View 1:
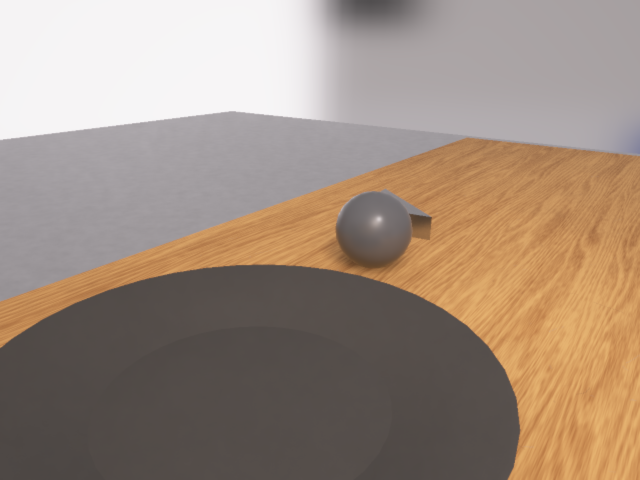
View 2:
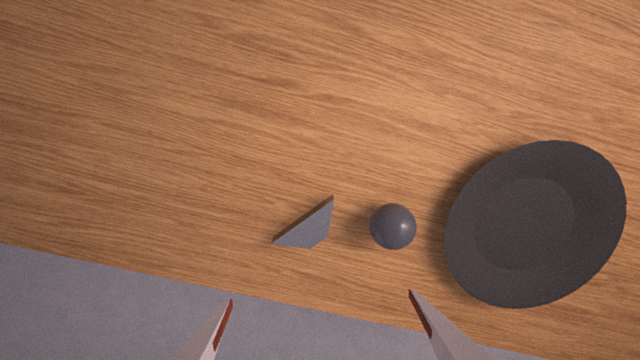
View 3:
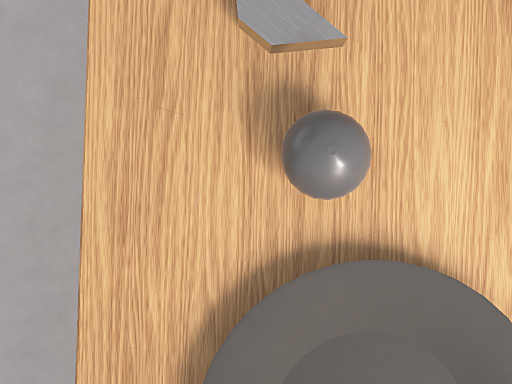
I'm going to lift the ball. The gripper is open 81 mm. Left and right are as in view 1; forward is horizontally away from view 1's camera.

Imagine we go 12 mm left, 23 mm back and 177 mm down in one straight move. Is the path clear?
Yes
